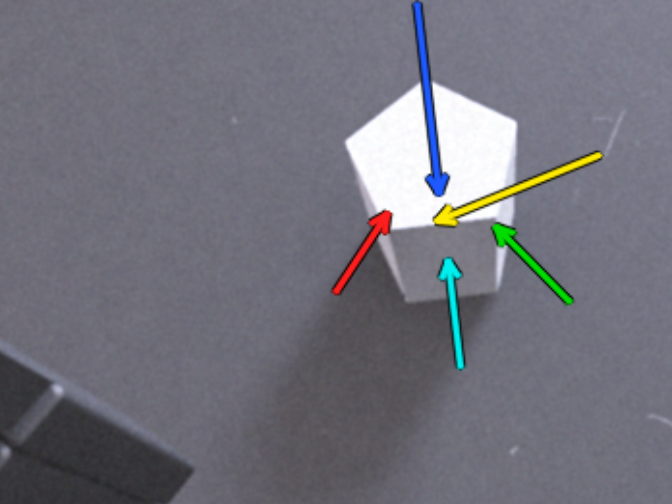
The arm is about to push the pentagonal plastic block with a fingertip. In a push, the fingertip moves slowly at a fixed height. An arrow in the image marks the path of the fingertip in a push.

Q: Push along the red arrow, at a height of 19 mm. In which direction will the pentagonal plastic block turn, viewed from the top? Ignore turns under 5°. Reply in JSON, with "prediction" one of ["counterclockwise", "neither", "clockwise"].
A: {"prediction": "clockwise"}
